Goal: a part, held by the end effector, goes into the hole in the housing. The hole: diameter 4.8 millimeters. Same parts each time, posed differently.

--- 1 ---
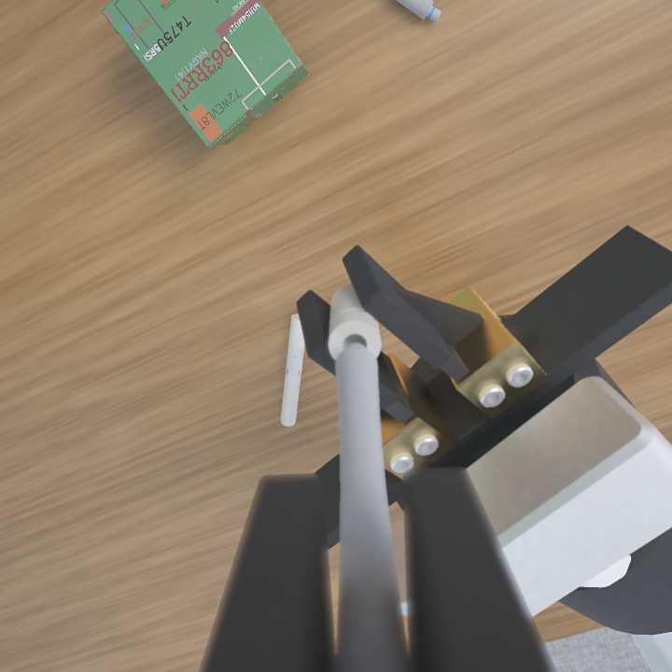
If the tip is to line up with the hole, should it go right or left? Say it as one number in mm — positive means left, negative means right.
0

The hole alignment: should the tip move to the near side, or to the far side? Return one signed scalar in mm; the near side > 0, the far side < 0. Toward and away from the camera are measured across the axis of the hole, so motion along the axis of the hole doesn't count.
0

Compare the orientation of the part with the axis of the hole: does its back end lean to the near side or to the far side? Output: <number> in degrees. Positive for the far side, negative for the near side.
0.2
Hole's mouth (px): (354, 344)
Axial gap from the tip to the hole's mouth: 4 mm

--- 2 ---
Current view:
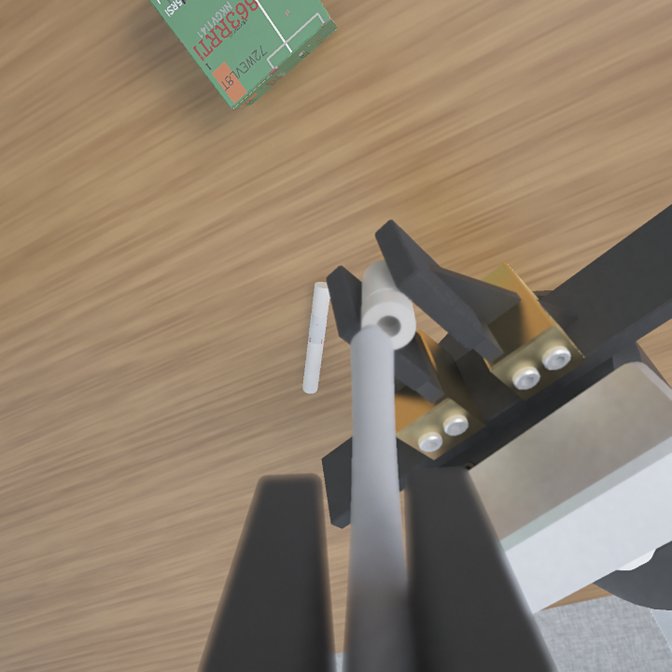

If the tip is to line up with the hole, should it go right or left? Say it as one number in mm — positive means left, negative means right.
-3

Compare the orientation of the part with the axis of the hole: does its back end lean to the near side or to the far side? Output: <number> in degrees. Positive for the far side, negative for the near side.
0.0
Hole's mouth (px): (388, 326)
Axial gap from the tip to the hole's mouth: 3 mm

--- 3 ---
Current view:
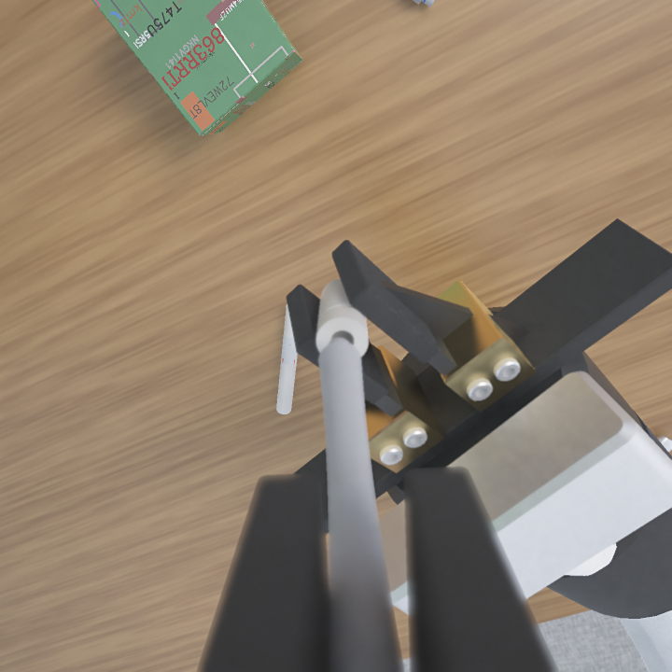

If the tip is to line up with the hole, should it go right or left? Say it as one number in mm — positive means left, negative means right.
-1

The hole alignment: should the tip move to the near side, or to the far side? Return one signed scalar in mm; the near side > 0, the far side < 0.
-1

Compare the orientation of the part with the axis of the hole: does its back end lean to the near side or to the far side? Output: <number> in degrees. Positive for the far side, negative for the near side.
-0.3
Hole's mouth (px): (342, 341)
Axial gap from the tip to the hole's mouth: 5 mm

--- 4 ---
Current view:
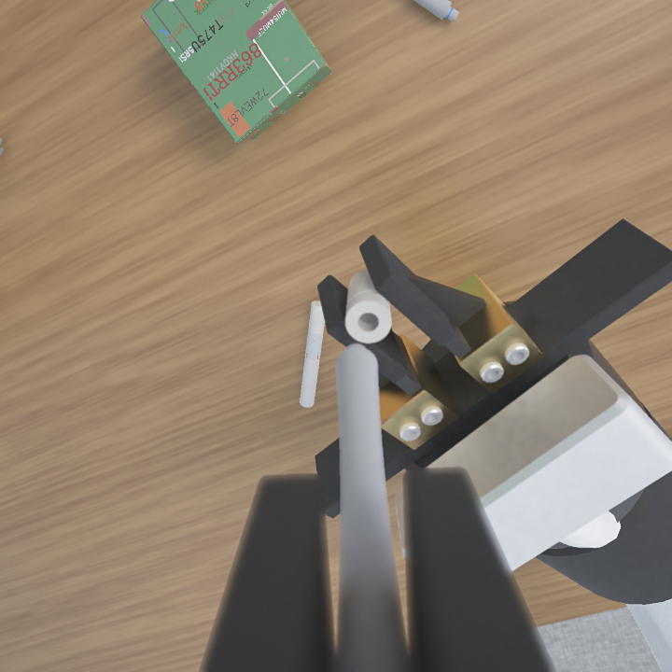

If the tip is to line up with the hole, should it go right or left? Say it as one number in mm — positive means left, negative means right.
-3

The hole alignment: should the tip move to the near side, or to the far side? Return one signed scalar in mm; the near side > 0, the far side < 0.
-1

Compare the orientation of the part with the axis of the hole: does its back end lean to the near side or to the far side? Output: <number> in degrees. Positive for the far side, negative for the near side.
-1.0
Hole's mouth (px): (368, 322)
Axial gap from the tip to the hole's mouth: 19 mm
